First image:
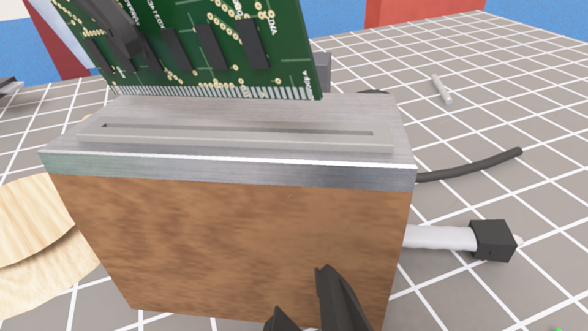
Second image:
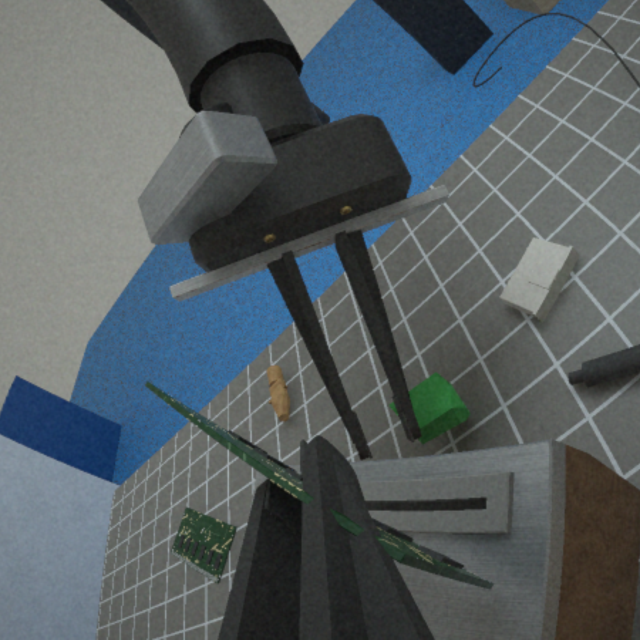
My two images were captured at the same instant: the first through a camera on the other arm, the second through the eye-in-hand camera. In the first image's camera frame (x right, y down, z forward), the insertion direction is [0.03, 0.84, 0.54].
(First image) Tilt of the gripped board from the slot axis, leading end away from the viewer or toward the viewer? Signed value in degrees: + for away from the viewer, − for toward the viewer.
3

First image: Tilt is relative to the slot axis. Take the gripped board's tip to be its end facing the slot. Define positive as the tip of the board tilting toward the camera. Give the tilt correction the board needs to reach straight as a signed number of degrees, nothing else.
3

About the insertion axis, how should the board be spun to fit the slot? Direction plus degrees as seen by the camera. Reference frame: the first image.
CCW 22°

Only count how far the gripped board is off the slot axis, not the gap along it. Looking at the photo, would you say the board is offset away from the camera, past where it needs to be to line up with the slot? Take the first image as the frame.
Yes

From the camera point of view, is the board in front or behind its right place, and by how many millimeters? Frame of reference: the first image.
Behind, 6 mm

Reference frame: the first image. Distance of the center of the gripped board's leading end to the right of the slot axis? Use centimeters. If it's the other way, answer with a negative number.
-0.9

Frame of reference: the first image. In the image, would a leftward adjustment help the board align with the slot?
No

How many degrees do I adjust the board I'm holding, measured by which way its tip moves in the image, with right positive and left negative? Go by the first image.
-15°

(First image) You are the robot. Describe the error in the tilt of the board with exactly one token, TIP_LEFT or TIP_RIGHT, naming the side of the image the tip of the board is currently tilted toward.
TIP_RIGHT

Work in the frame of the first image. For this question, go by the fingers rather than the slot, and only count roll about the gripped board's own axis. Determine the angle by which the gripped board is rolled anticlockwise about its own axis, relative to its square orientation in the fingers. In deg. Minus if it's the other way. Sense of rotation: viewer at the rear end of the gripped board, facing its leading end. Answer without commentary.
23
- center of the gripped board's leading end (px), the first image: [196, 95]
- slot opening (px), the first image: [230, 128]
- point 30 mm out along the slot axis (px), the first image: [217, 36]
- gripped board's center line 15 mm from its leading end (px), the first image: [174, 53]
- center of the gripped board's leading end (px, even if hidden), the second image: [348, 508]
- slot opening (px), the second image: [350, 505]
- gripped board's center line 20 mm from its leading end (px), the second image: [306, 487]
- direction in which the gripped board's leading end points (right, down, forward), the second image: [0.61, 0.58, 0.54]
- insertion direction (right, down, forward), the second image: [0.79, 0.40, 0.47]
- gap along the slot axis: 1.1 cm
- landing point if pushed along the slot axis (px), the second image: [375, 512]
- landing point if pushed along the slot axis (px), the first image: [202, 125]
